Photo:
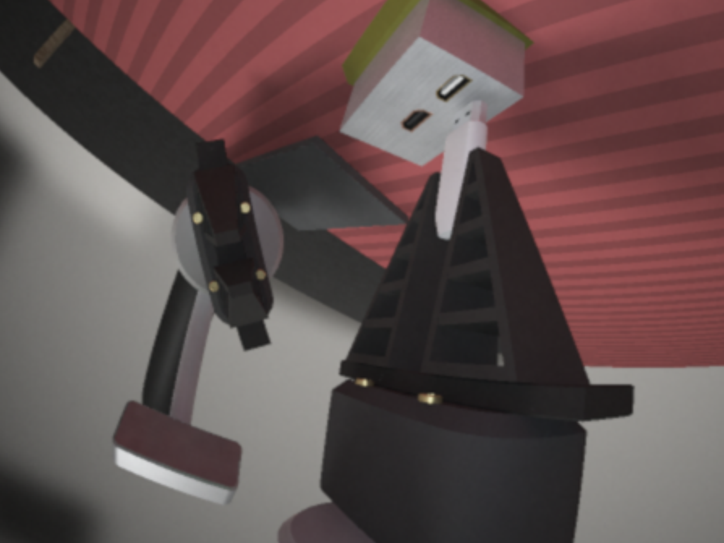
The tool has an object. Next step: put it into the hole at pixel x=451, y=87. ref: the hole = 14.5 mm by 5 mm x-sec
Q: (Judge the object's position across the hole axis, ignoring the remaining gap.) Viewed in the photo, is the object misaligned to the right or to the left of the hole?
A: Right
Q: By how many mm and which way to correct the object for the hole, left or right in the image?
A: 7 mm left
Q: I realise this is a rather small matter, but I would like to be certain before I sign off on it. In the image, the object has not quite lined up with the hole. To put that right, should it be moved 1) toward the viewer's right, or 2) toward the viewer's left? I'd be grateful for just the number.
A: 2
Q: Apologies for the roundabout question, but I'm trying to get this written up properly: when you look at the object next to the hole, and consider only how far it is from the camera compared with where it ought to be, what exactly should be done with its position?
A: Move it closer to the camera
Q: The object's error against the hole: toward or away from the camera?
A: Away
